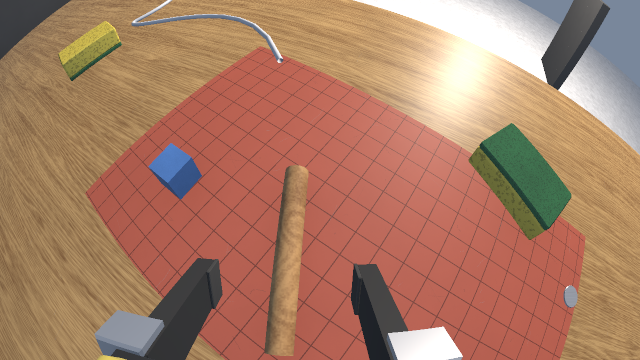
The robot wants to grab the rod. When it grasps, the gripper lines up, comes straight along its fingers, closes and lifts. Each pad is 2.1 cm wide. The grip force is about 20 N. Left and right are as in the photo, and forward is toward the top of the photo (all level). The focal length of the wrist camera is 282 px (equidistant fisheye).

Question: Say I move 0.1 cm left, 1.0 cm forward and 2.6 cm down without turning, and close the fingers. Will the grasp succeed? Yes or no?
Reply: No

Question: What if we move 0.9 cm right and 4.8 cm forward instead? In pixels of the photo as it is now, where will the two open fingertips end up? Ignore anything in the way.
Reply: [246, 194] and [363, 197]

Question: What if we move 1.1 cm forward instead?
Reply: [223, 256] and [351, 260]
